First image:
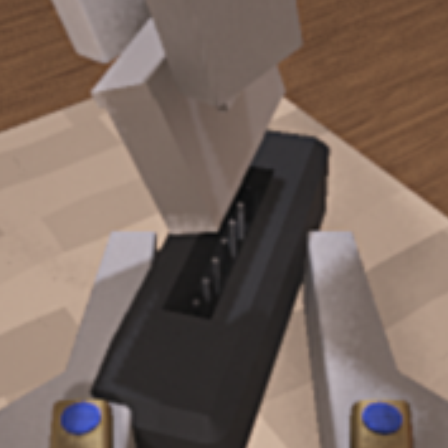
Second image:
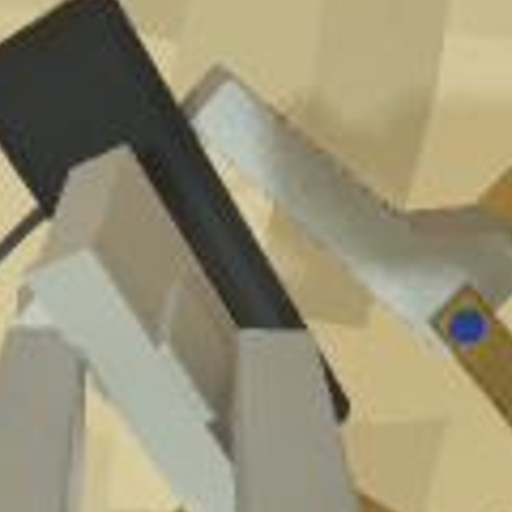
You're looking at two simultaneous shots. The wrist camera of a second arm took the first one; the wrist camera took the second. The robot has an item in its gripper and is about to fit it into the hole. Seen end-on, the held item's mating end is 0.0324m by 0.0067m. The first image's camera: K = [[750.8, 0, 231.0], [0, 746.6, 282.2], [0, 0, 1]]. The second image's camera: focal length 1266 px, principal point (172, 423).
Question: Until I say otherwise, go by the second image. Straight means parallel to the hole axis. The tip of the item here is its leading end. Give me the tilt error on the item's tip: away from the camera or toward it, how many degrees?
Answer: Toward the camera, 3°

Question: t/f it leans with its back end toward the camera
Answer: false

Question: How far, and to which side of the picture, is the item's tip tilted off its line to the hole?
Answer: 18° to the right

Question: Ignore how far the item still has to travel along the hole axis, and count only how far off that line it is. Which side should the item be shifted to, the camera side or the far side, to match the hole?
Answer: The far side, 4 mm.

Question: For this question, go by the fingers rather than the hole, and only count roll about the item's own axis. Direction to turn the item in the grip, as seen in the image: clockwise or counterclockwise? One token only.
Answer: clockwise
